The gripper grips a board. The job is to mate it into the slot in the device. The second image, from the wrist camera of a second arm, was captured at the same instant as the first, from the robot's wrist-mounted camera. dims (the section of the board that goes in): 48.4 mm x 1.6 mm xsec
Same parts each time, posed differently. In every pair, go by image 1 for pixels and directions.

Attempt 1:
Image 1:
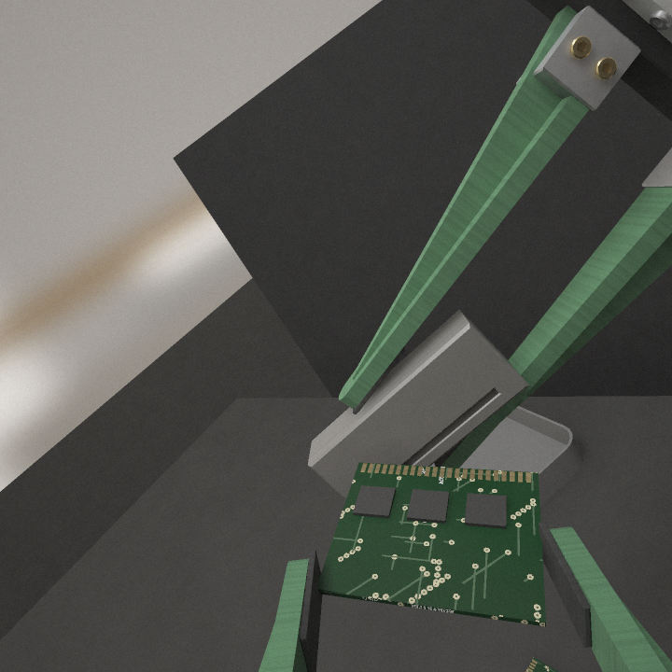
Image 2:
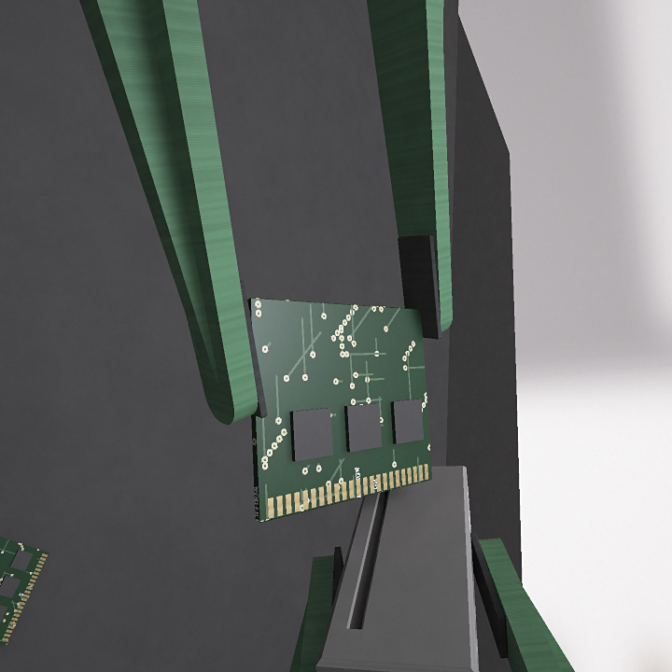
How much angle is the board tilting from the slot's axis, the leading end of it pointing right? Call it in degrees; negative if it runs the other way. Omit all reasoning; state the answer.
17.4

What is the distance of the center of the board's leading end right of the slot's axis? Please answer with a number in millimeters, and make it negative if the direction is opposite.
1

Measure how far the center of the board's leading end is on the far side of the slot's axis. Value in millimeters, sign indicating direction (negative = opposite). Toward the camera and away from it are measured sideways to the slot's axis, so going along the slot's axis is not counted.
2

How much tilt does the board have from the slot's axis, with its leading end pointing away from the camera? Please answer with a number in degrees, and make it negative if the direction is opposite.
-9.5

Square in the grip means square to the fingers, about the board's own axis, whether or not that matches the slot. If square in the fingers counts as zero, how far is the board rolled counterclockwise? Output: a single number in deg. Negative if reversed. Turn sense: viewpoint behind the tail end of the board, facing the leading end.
0.4

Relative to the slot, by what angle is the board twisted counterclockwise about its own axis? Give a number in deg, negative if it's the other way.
-36.1

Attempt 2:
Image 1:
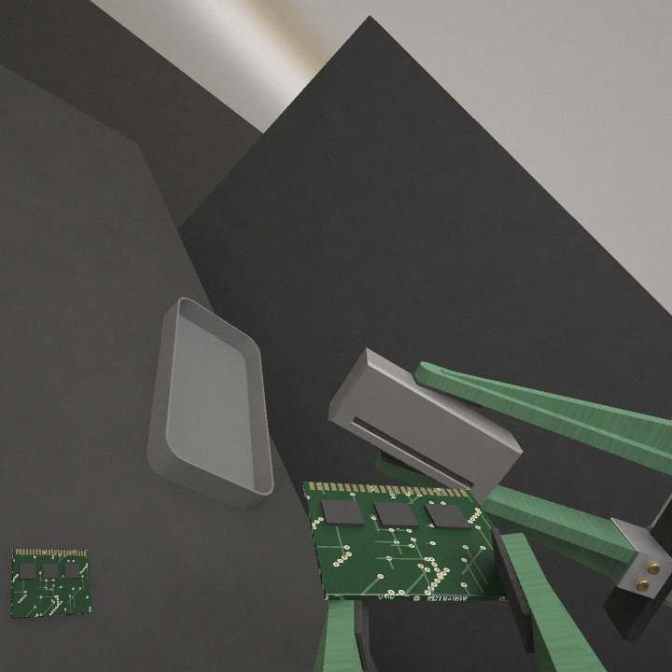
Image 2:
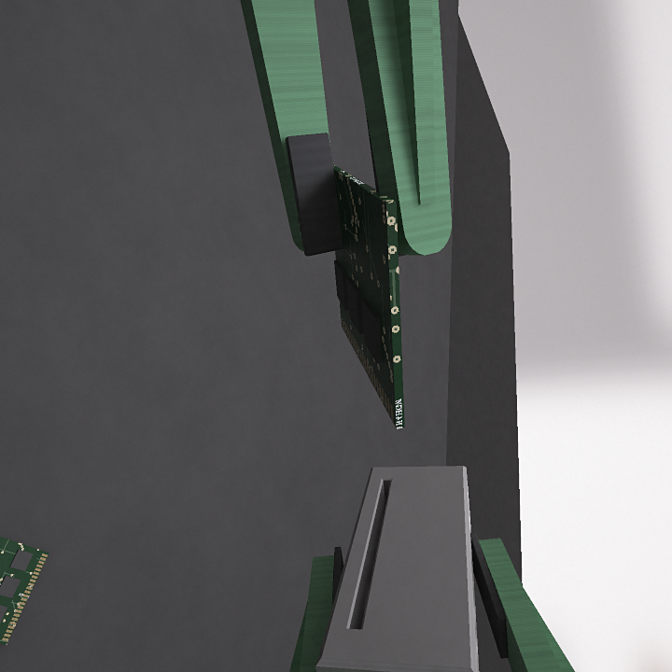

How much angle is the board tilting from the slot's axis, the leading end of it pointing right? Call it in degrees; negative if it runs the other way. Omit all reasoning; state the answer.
-10.4

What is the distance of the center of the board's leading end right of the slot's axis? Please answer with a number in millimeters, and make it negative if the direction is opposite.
-10

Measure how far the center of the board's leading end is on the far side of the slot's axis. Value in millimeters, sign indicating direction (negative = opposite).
-10

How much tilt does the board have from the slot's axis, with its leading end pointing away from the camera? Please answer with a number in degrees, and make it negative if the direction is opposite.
-3.3

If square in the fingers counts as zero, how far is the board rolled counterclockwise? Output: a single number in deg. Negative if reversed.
-19.3

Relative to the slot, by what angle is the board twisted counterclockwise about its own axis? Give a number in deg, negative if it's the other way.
22.1

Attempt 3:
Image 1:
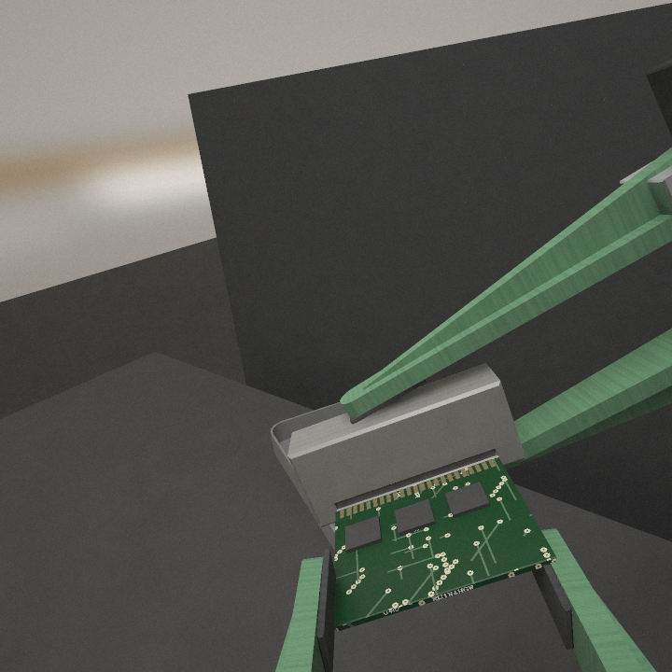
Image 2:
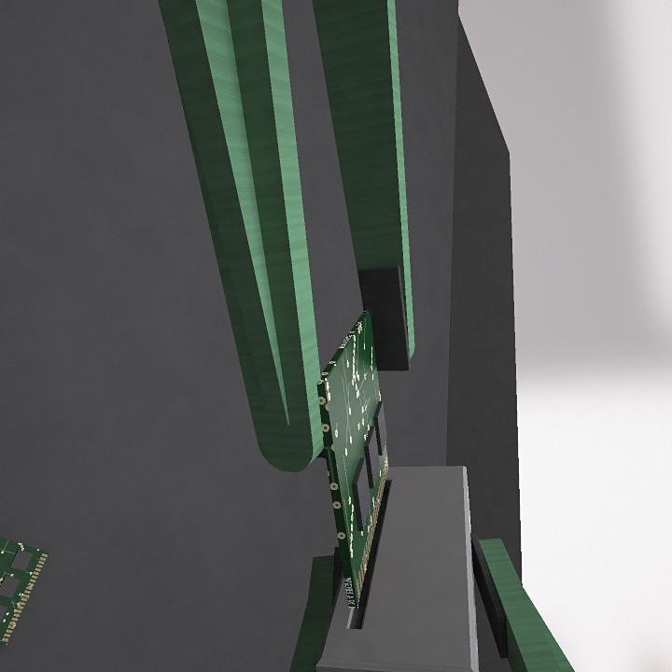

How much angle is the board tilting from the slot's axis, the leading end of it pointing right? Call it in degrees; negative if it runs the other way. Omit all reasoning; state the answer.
0.0

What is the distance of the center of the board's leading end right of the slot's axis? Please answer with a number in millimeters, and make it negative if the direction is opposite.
0

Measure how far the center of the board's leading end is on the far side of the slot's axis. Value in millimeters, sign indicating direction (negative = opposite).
0

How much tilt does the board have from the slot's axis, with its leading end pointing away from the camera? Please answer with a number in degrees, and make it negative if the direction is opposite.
-0.1

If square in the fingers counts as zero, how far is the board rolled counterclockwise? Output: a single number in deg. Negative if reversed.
11.5

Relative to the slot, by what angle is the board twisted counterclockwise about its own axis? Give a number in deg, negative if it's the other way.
0.0

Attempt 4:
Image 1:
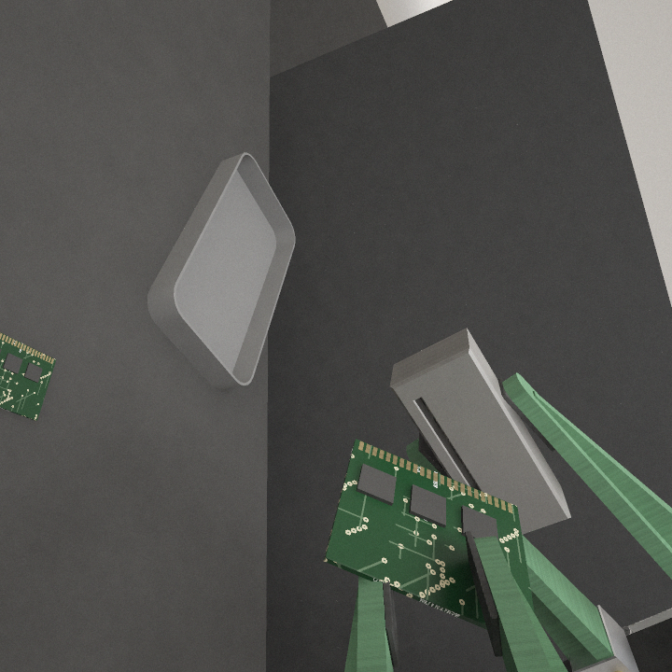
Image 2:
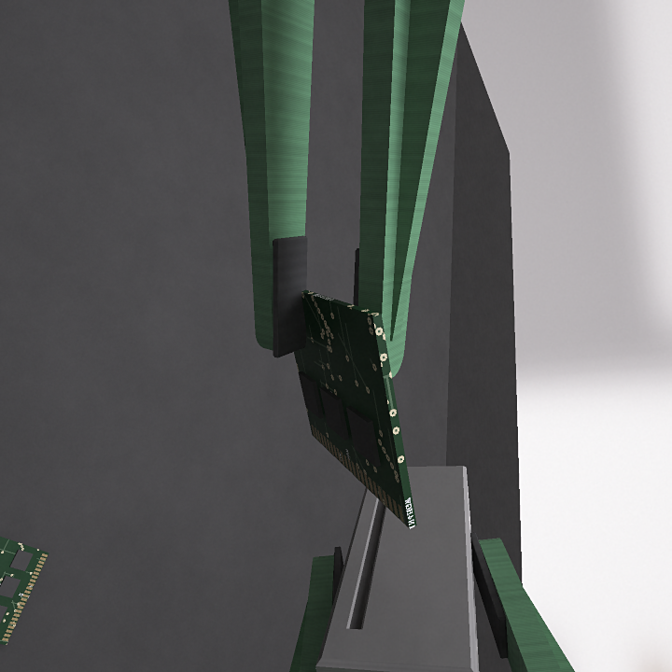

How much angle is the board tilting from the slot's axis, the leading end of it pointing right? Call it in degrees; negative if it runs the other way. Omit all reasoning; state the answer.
1.0

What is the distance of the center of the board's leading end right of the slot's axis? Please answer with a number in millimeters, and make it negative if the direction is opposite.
-7

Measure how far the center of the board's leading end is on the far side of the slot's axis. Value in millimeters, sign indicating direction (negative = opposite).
-5

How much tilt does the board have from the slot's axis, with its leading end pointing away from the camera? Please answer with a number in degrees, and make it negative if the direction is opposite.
-3.7

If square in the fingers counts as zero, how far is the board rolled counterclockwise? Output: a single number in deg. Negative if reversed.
-30.5

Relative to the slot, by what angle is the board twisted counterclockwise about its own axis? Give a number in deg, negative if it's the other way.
36.0

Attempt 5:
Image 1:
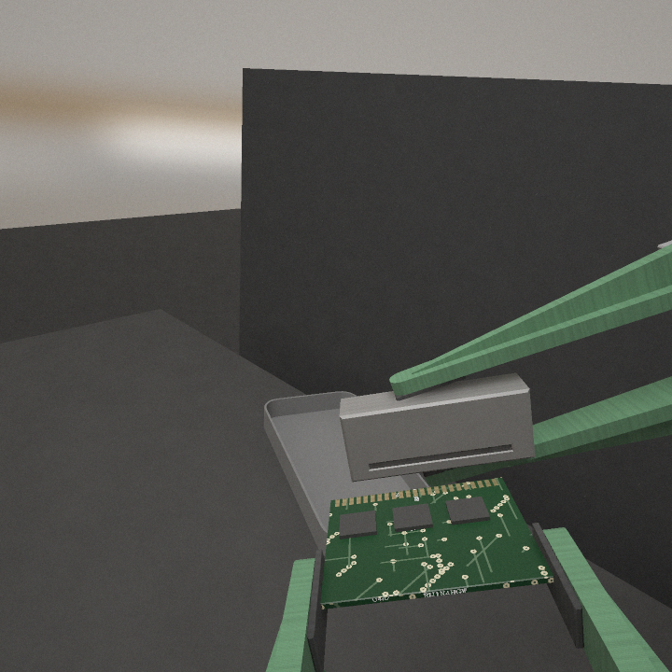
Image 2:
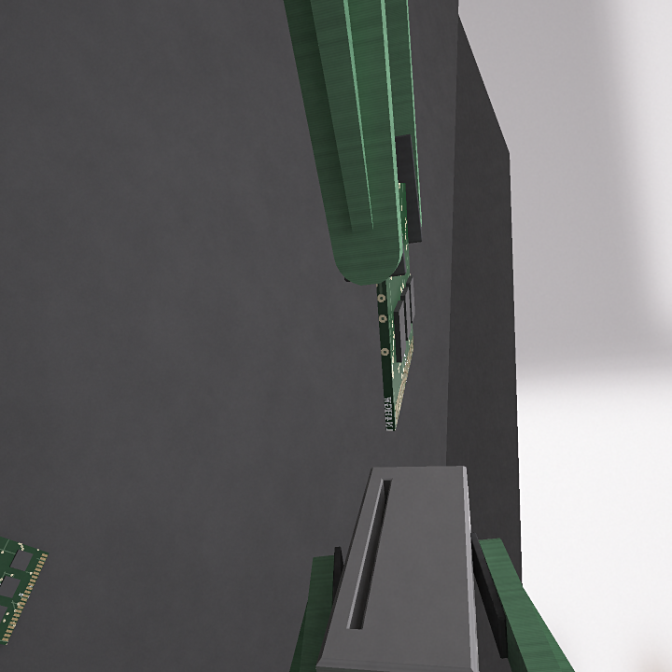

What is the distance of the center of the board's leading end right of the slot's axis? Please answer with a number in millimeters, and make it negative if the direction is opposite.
-10

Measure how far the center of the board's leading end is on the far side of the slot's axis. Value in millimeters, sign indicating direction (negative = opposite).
-9

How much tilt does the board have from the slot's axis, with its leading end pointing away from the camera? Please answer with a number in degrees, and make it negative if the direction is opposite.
2.6

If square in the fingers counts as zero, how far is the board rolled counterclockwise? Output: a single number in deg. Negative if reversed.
0.0

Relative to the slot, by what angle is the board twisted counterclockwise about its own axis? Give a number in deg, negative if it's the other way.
0.0
